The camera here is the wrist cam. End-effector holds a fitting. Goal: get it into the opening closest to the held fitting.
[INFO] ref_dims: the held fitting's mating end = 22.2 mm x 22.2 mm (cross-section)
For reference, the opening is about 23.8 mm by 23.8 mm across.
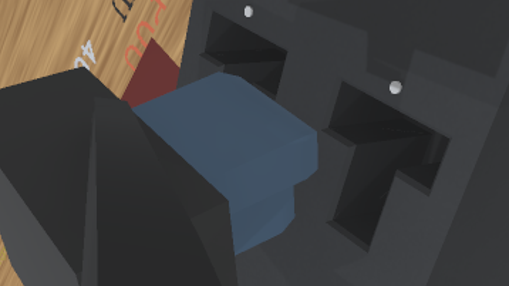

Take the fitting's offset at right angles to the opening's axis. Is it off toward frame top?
Yes
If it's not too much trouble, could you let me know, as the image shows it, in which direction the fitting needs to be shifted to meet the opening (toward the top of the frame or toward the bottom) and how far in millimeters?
Toward the bottom of the frame, 4.8 mm
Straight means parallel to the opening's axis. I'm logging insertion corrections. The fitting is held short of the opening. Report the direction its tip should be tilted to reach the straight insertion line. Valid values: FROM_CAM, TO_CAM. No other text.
FROM_CAM
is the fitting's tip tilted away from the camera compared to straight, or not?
no
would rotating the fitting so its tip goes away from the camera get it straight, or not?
yes
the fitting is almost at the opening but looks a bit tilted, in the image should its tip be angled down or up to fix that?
its tip should be angled down.
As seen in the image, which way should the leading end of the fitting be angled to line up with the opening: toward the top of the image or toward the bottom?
bottom
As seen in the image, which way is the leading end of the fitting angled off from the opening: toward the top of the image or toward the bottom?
top
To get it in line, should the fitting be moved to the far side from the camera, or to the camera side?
To the far side from the camera, 3.5 mm.
